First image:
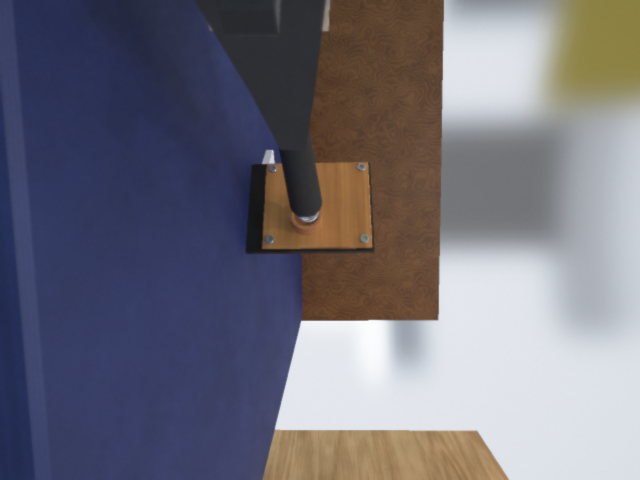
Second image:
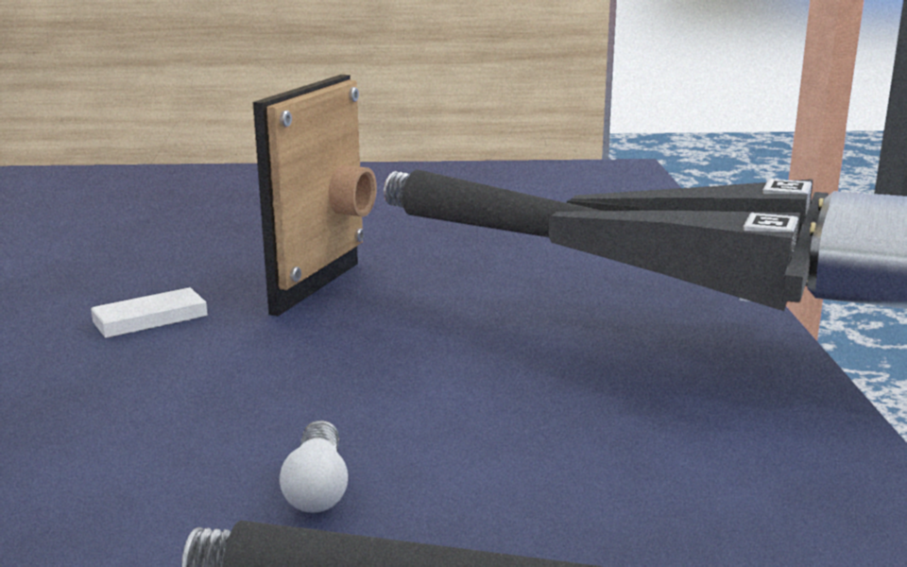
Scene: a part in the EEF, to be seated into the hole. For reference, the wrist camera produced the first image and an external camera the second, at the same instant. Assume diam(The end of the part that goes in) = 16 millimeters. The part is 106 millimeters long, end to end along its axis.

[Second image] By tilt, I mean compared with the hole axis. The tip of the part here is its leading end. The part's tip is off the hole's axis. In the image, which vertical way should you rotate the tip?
Down
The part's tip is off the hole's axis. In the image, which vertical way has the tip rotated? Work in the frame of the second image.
Up
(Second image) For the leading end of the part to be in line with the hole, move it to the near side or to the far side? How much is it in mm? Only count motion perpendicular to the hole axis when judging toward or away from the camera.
3.2 mm to the near side
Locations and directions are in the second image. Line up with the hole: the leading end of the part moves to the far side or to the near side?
Near side
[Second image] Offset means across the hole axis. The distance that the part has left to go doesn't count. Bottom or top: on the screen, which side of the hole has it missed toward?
top
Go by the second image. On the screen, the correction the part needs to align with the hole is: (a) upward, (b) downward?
(b) downward
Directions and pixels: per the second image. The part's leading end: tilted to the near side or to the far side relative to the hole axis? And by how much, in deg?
5 deg to the far side
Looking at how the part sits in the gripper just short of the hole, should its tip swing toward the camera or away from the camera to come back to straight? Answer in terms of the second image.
Its tip should swing 5° toward the camera.
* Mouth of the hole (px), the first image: (305,214)
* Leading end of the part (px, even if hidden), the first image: (307,212)
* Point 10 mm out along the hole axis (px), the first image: (304,208)
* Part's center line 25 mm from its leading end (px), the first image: (303,191)
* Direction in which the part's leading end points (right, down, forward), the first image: [0.06, 0.43, 0.90]
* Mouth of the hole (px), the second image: (365,192)
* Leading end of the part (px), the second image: (392,188)
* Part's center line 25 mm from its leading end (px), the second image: (439,197)
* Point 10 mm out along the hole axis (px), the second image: (384,194)
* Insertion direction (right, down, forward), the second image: [-0.92, -0.14, 0.37]
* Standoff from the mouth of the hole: 11.9 mm
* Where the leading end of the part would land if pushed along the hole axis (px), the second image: (369,185)
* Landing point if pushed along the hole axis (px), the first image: (308,219)
